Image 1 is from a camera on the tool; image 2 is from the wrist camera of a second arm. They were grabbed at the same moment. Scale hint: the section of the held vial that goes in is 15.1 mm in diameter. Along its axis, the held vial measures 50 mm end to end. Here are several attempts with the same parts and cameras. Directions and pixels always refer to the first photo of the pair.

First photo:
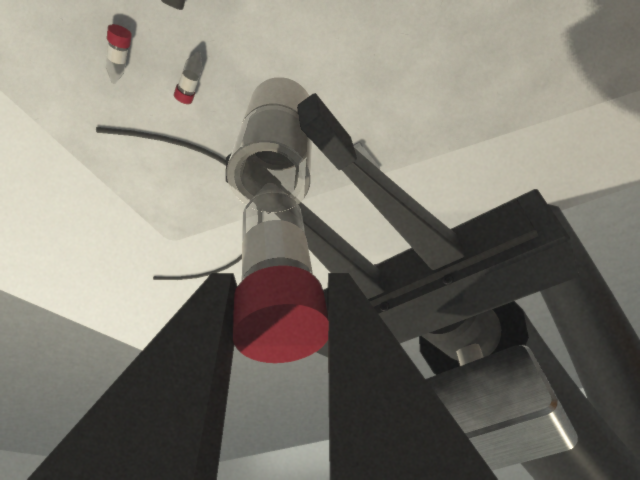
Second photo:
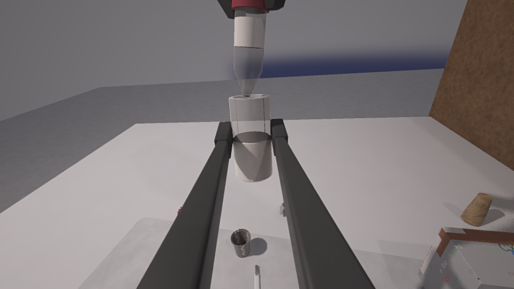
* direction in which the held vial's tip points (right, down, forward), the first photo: [-0.14, -0.66, 0.74]

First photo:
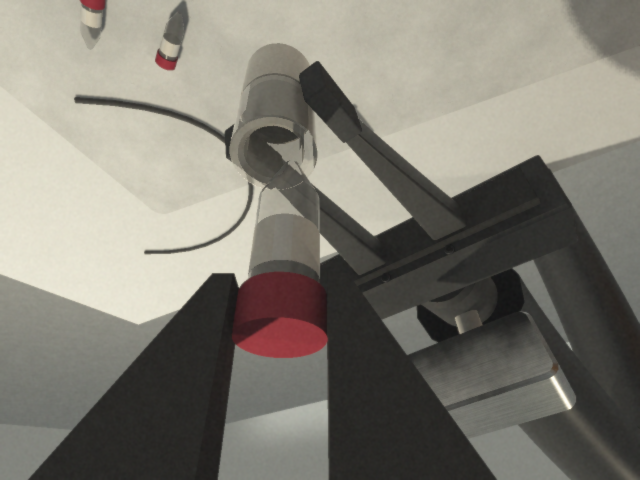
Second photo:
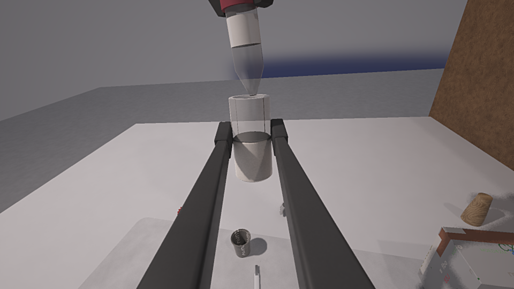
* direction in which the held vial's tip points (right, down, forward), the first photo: [0.00, -0.79, 0.61]

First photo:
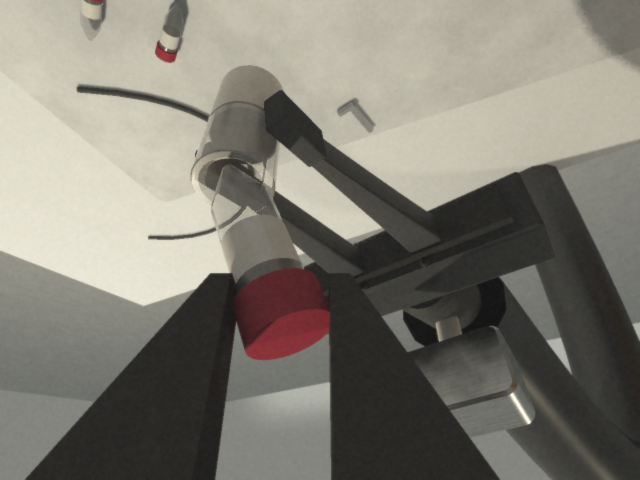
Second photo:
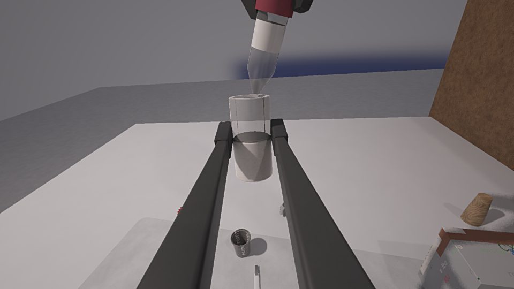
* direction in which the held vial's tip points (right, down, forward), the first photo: [-0.37, -0.75, 0.55]
